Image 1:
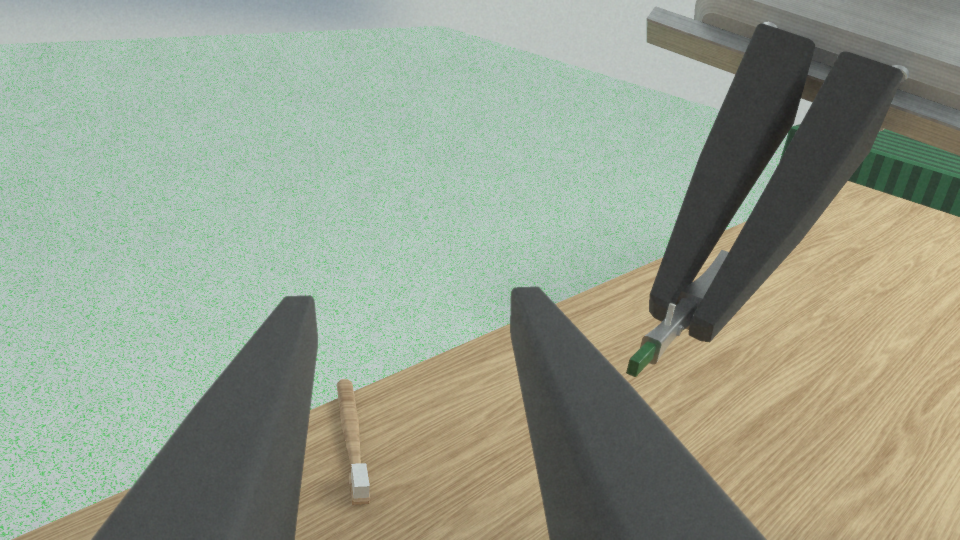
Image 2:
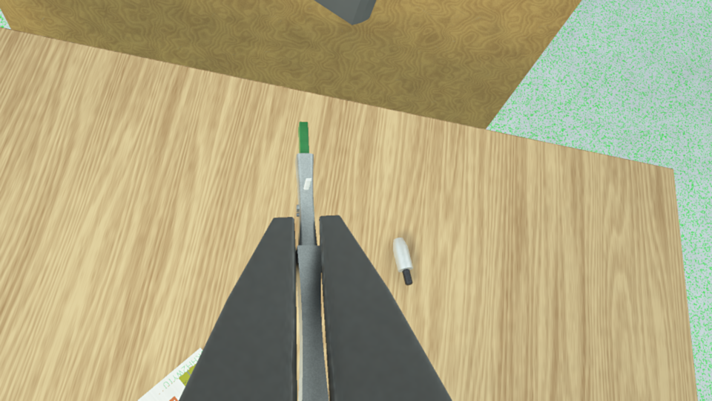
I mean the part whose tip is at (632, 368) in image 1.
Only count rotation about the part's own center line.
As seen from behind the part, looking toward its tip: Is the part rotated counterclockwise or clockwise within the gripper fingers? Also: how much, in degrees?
6.5° clockwise
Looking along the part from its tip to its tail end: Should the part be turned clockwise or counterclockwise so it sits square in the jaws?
clockwise
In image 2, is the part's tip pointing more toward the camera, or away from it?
away
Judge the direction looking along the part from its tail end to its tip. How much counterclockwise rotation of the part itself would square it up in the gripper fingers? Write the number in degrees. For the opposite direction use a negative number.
6.5
